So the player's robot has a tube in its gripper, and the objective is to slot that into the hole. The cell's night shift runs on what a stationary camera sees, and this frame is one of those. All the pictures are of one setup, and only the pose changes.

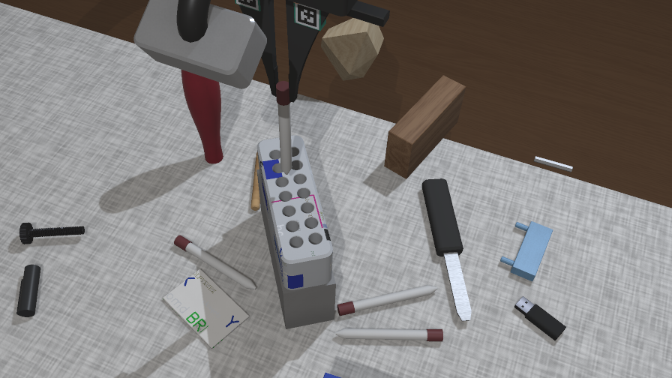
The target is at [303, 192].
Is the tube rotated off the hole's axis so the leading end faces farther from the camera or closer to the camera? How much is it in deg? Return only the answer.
closer, 2 degrees

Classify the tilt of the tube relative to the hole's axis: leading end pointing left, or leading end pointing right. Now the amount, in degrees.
left, 1 degree

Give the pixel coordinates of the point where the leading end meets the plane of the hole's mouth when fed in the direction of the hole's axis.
[287, 188]

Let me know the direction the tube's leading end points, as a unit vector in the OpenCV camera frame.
[-0.03, 0.64, 0.77]

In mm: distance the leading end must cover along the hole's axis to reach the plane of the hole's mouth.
17.9 mm

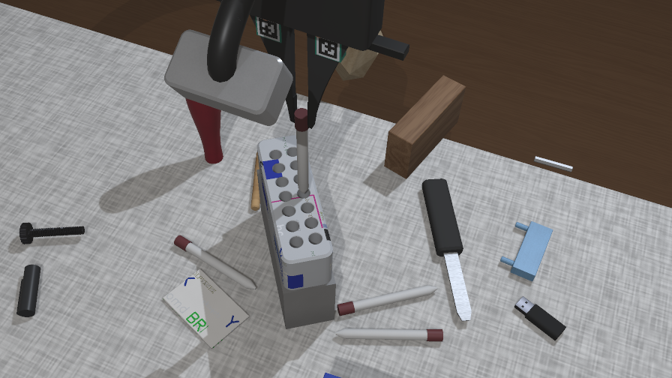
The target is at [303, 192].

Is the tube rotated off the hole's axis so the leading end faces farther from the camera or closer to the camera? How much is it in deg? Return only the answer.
0 degrees

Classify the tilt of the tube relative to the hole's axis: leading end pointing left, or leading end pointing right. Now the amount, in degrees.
0 degrees

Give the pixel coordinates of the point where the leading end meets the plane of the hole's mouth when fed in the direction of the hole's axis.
[303, 192]

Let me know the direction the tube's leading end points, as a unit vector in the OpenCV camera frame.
[-0.02, 0.60, 0.80]

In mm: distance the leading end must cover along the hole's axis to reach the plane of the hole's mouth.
0.5 mm

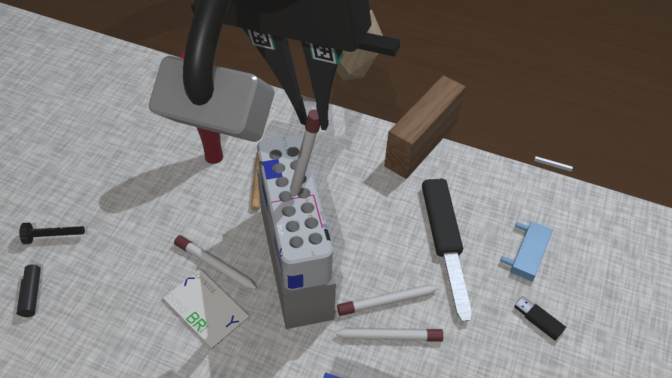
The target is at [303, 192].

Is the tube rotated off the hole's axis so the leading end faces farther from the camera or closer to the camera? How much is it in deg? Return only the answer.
closer, 2 degrees

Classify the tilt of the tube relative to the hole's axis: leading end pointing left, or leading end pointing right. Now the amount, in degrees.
left, 11 degrees

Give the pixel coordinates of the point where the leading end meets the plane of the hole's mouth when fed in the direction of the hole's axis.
[293, 197]

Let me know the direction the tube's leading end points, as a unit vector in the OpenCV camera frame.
[-0.21, 0.62, 0.75]

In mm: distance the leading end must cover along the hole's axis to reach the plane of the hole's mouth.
2.0 mm

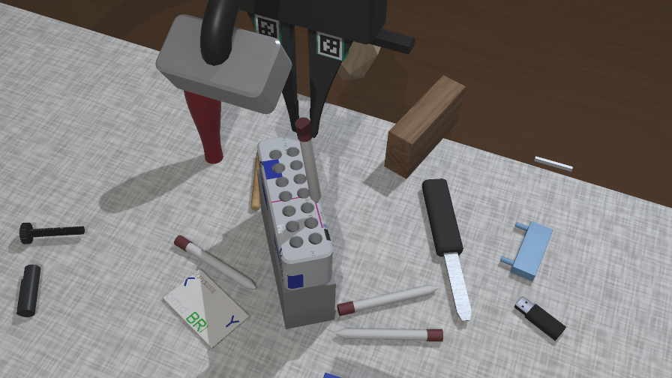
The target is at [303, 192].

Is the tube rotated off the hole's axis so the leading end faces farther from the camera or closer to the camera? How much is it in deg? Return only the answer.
farther, 1 degree

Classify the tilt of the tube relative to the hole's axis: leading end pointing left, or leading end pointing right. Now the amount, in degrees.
right, 6 degrees

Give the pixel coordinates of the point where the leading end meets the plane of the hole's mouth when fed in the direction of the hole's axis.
[316, 211]

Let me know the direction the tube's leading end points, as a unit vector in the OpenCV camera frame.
[0.08, 0.59, 0.80]

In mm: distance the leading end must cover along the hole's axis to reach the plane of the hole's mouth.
12.0 mm

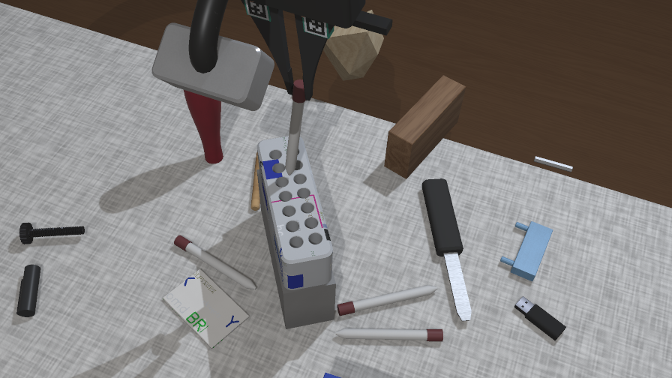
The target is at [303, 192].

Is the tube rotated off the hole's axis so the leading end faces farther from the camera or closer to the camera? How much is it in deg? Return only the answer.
closer, 7 degrees

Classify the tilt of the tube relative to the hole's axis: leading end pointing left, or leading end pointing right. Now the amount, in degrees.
left, 7 degrees

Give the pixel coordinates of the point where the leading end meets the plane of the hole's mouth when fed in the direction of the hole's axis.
[289, 177]

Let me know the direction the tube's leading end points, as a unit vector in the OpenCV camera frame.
[-0.13, 0.70, 0.70]

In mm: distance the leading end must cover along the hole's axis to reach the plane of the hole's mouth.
3.1 mm

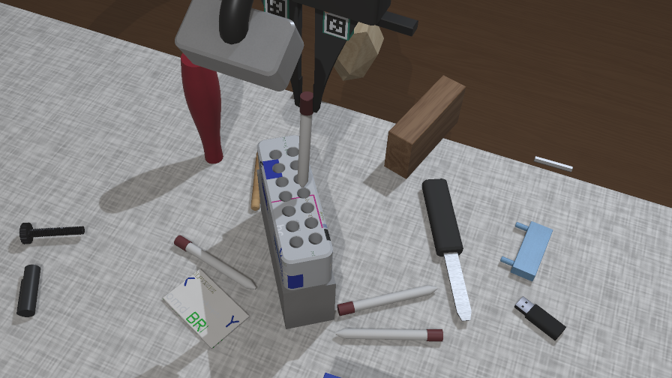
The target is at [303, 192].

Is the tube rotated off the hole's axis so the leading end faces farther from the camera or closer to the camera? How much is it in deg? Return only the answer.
closer, 6 degrees

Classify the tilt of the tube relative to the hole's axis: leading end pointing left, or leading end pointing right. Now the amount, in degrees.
left, 3 degrees

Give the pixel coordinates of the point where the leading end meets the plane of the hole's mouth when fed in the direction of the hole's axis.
[302, 194]

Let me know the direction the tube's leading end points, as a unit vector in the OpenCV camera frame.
[-0.07, 0.69, 0.72]

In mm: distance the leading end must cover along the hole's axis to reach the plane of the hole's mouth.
9.2 mm

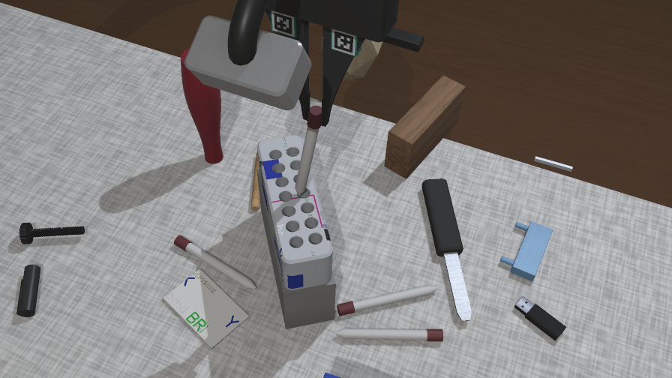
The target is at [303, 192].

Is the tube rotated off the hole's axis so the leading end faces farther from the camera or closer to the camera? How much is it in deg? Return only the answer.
closer, 3 degrees

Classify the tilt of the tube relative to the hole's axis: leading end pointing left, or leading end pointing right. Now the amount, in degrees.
left, 9 degrees

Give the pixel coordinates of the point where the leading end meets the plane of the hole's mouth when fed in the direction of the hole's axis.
[298, 194]

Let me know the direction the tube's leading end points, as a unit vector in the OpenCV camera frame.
[-0.17, 0.65, 0.74]

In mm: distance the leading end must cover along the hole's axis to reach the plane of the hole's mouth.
0.3 mm

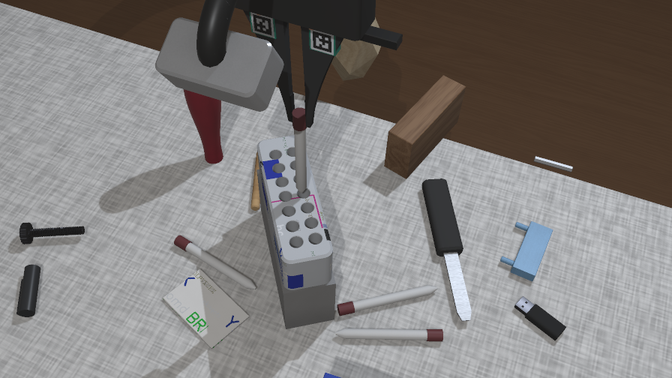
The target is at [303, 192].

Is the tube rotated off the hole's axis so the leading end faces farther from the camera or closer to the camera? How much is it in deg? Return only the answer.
0 degrees

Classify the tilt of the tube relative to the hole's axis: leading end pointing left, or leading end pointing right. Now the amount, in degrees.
0 degrees

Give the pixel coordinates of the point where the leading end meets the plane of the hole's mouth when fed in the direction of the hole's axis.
[301, 192]

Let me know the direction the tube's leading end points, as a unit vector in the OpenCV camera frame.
[-0.02, 0.61, 0.80]

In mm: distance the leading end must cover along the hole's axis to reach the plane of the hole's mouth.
1.0 mm
